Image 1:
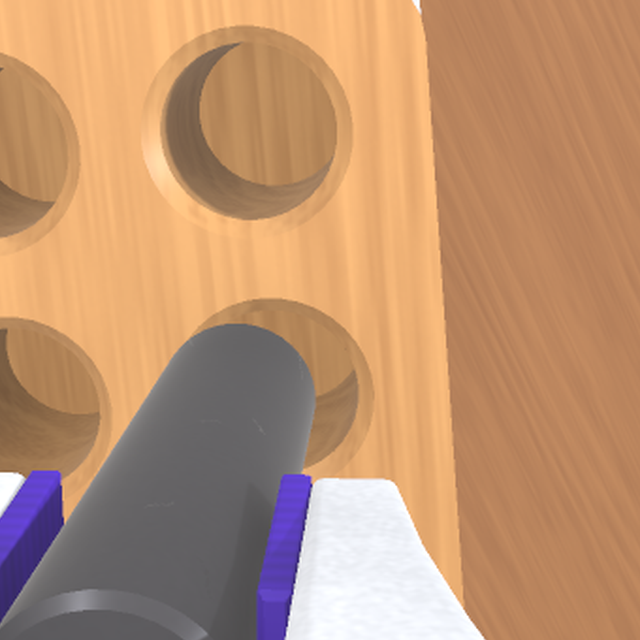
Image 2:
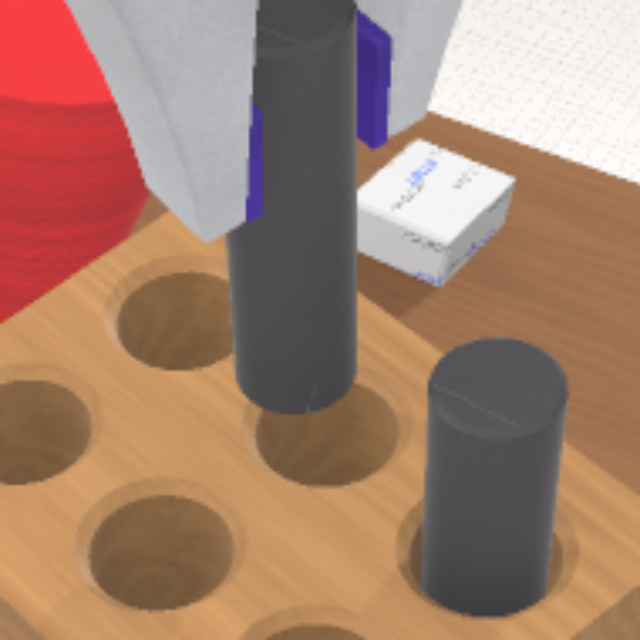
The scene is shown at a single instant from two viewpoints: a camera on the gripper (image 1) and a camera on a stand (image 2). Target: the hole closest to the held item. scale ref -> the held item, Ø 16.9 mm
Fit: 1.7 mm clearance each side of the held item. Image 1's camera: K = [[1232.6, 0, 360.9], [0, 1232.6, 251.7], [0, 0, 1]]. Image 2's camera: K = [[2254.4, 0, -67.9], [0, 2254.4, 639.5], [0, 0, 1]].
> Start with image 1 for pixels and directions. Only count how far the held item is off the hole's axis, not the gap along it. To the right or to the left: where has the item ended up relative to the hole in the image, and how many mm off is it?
To the left, 4 mm
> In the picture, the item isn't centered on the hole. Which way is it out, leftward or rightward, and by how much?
Leftward, 4 mm
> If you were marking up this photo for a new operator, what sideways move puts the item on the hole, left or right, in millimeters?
Right, 4 mm
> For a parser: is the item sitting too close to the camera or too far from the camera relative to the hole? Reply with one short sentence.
It is too close to the camera.
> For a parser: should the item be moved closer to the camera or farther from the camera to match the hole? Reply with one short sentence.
It should be moved farther from the camera.
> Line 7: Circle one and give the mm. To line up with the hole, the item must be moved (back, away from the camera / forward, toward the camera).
Back, away from the camera, 2 mm
